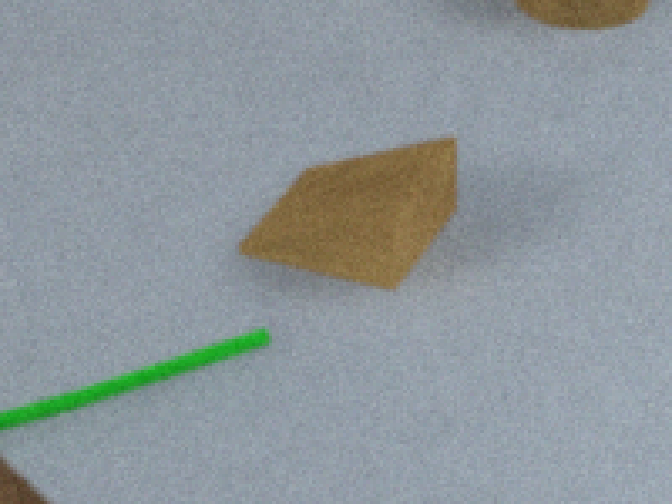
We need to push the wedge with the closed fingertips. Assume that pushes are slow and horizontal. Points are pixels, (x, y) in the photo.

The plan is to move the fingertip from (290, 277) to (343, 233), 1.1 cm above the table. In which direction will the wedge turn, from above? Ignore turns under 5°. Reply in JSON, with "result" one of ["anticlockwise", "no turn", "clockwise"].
{"result": "no turn"}
